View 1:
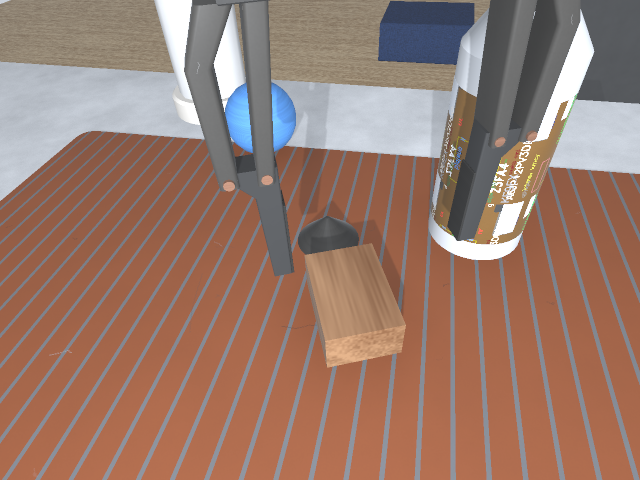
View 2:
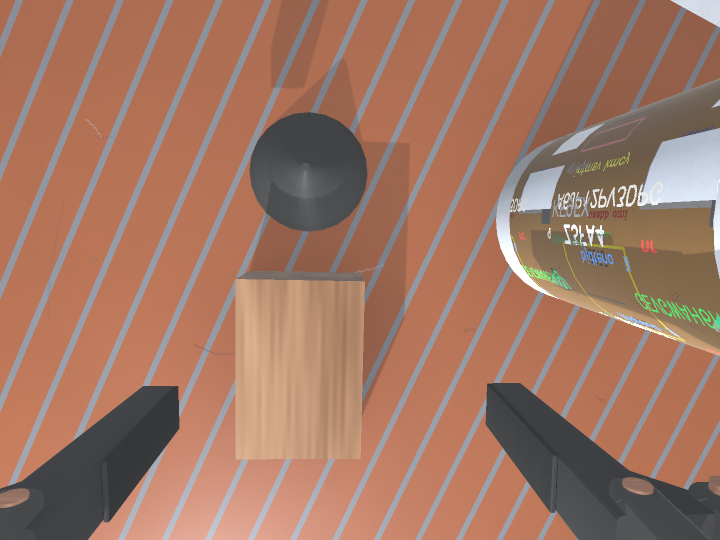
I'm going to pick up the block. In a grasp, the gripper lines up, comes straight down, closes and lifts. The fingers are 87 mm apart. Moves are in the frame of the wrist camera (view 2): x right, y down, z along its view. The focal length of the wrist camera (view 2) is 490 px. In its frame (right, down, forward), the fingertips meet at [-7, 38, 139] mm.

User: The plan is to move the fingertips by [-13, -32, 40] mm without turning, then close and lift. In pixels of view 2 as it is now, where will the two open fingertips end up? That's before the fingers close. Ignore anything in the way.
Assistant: [184, 286] and [423, 286]

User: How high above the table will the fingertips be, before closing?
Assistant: 13 mm

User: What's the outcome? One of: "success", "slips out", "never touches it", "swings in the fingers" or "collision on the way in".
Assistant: success
